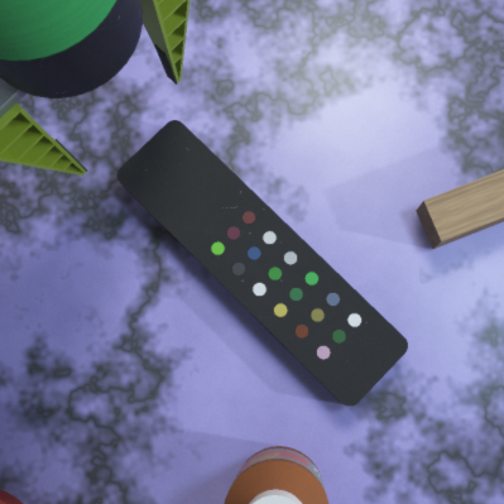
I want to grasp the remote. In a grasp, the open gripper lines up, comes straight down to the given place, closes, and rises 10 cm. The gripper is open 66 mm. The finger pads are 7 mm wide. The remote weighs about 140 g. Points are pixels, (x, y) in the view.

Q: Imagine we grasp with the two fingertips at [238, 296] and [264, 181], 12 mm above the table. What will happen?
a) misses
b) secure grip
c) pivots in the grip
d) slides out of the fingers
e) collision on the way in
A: e
